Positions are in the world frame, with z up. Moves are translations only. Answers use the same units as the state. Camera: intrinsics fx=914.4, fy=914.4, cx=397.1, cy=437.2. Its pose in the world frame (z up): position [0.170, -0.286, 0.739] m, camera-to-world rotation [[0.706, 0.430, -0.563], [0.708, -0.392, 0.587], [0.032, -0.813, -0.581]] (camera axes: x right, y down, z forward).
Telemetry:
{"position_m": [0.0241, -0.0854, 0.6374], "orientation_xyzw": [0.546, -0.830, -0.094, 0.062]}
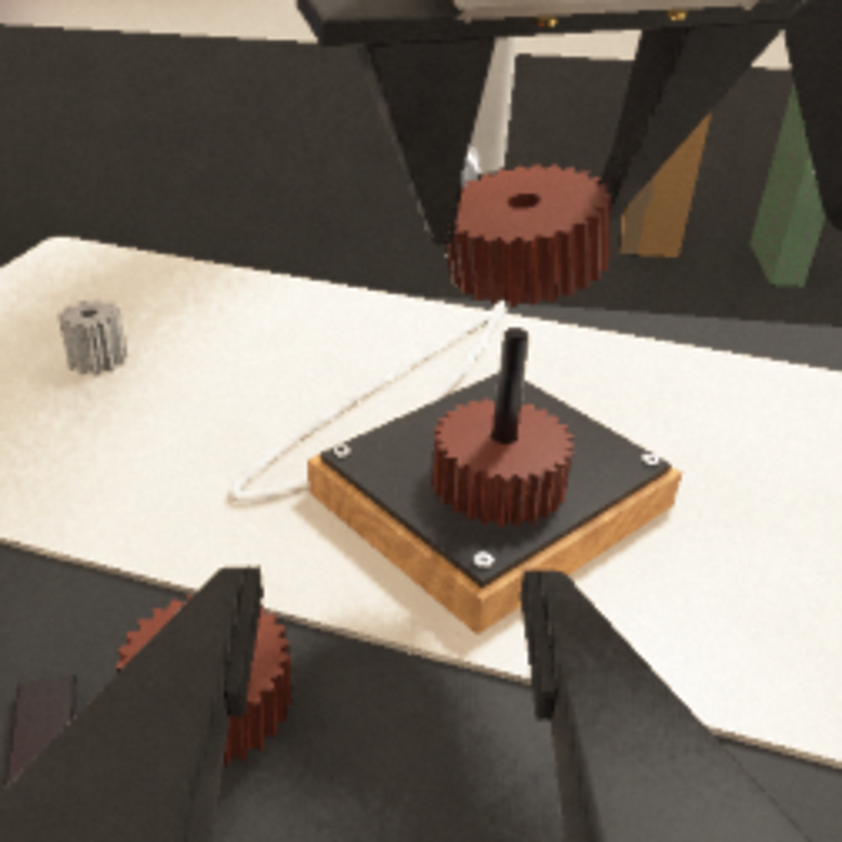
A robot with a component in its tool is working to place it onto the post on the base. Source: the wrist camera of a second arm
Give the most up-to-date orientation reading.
[0.546, -0.830, -0.094, 0.062]
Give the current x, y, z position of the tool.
[0.0241, -0.0854, 0.6374]
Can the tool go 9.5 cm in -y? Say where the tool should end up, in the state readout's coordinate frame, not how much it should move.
[0.0241, -0.1804, 0.6374]
